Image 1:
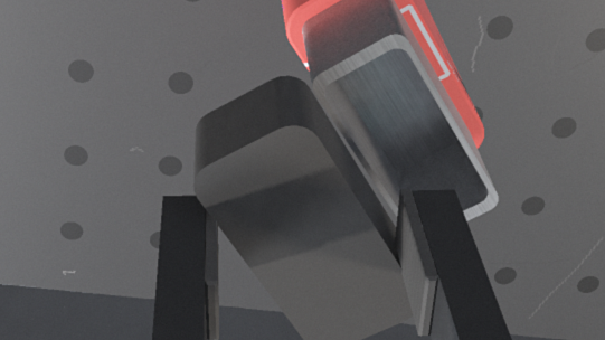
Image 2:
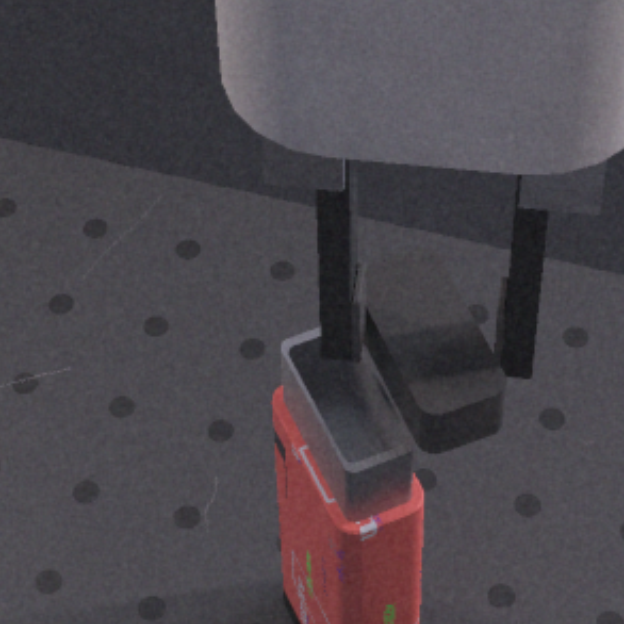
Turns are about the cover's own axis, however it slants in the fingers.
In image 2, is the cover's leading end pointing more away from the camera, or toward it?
Away

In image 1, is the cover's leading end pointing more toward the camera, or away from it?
Away

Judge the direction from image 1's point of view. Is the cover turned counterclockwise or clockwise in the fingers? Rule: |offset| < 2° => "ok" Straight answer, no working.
Counterclockwise

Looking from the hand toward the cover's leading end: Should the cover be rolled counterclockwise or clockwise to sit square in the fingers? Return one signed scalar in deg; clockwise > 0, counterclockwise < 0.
30
